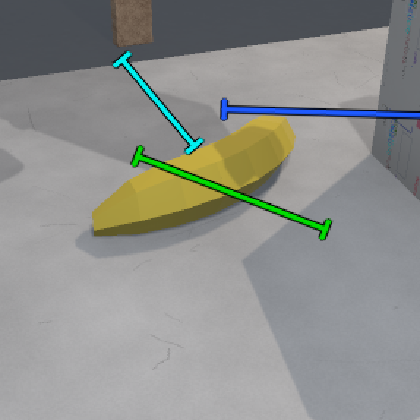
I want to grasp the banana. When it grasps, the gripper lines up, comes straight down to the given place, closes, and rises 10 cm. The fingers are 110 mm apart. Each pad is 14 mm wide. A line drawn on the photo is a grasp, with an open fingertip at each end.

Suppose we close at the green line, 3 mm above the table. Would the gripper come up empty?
No.
